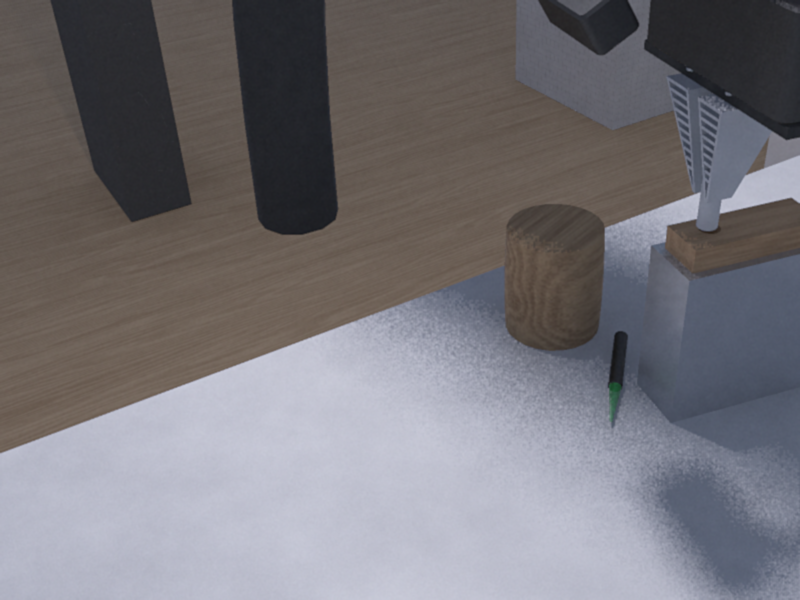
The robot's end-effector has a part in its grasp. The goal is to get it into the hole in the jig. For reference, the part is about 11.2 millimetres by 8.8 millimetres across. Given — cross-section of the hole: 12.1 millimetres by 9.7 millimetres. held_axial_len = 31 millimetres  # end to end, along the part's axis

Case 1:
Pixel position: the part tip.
(706, 226)

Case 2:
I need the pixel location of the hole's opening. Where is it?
(709, 228)

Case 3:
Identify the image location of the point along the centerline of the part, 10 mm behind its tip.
(708, 210)

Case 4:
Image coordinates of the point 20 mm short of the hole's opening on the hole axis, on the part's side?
(714, 196)

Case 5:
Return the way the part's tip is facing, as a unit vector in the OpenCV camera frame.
[0.06, 0.80, 0.60]

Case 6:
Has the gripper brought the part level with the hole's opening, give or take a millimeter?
no

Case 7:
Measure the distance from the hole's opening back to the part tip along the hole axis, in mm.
3.6

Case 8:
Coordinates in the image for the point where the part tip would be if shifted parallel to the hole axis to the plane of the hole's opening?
(705, 231)

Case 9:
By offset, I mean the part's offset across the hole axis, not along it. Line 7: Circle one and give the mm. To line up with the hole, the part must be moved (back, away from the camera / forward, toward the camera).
Back, away from the camera, 4.4 mm

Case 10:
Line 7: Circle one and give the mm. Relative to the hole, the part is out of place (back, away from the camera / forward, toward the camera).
Forward, toward the camera, 4.4 mm

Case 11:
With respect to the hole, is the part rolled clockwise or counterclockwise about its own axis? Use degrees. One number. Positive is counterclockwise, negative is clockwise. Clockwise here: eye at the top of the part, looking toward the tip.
0

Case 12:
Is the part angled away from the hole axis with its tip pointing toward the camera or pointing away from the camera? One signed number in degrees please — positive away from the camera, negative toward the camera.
2
